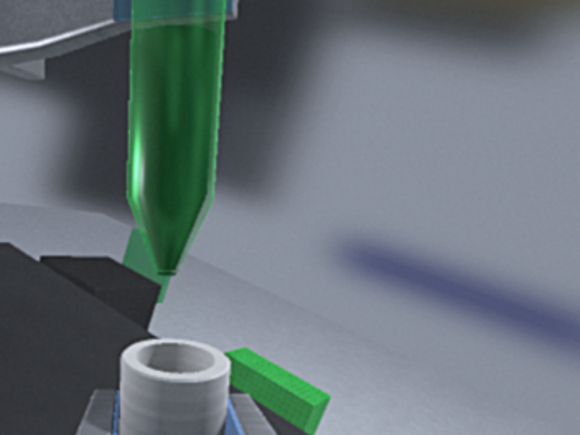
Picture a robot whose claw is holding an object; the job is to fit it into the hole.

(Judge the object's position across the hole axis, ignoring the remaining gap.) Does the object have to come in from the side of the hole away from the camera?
No
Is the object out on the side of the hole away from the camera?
No
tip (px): (166, 273)
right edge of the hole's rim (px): (215, 359)
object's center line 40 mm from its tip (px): (178, 18)
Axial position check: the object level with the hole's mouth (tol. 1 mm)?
no
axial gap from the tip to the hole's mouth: 18 mm
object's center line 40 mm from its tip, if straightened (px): (178, 18)
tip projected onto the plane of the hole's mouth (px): (162, 370)
